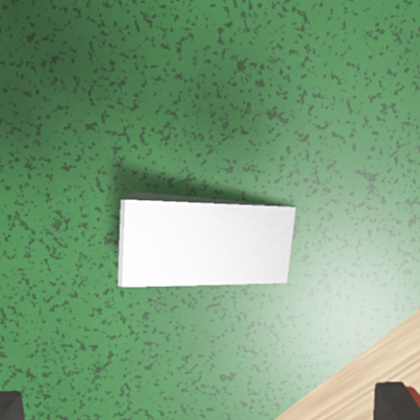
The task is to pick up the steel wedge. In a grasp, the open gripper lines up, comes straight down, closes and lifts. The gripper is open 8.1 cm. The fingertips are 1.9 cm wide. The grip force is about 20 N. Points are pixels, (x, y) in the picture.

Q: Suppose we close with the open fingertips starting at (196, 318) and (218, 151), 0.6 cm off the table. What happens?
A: It's held firmly, and lifts cleanly.
